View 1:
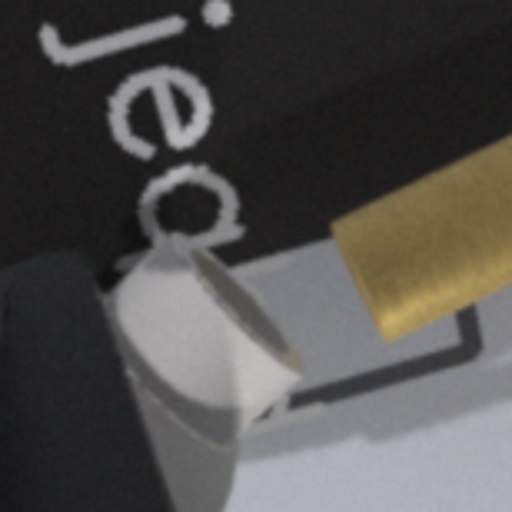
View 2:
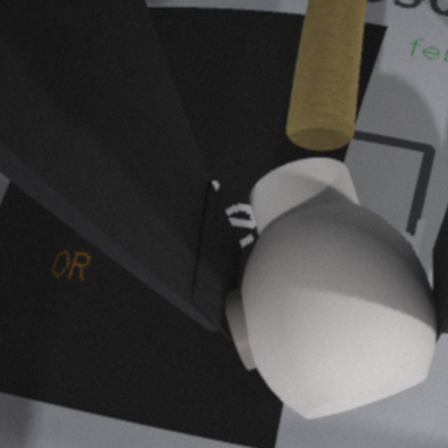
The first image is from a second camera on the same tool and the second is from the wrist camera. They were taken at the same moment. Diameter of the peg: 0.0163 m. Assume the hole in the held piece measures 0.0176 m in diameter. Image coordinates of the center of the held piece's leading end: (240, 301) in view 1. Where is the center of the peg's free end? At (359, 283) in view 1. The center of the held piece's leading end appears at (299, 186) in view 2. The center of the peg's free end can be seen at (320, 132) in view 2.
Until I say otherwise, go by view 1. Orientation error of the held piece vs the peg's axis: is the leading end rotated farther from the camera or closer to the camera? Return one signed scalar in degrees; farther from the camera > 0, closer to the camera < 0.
-9

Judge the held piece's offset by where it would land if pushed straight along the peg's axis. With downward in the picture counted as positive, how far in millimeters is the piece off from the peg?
-4 mm

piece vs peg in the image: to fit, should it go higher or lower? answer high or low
low

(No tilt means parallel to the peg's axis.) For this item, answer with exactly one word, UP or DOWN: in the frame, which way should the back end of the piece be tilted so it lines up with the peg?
UP

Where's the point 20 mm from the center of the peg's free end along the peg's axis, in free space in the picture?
(213, 353)

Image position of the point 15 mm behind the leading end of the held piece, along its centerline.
(154, 382)

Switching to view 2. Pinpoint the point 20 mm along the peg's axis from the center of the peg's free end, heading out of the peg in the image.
(313, 204)

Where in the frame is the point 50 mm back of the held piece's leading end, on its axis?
(362, 387)

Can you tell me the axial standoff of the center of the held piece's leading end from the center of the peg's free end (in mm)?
14 mm

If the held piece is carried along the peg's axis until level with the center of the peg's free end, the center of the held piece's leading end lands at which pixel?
(304, 137)

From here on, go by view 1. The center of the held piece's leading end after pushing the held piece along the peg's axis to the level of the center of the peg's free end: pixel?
(343, 251)
